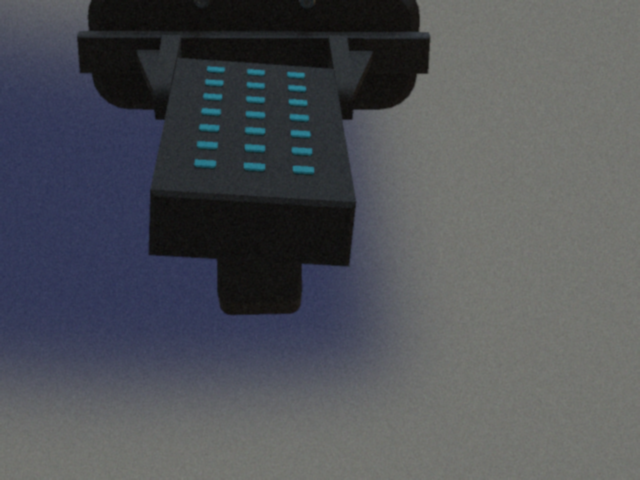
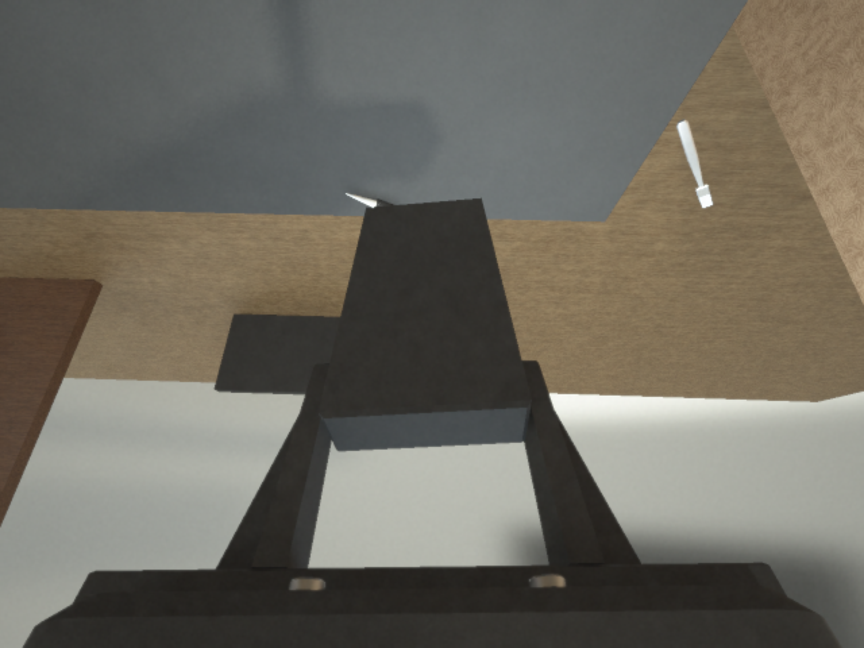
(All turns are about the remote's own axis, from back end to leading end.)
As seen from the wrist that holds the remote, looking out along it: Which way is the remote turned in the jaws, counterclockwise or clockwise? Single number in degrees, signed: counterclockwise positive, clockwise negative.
+4
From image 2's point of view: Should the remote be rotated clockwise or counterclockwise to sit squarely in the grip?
Clockwise
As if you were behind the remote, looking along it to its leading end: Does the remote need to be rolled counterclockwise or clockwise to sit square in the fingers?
Clockwise
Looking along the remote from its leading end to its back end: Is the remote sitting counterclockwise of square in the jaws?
No
